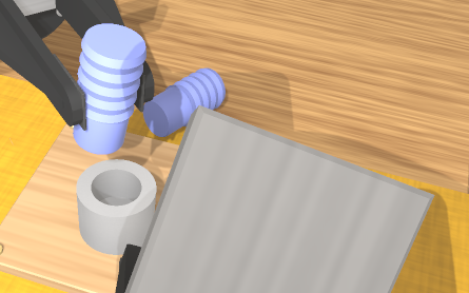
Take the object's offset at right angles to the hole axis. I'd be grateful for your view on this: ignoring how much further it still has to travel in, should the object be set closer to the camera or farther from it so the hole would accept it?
closer
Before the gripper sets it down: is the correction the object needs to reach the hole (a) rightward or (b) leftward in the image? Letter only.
a
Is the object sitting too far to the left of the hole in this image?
Yes
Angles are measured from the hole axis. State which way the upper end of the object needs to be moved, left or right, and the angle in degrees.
Left, 9 degrees
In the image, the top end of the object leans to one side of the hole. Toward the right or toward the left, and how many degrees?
Toward the right, 9°
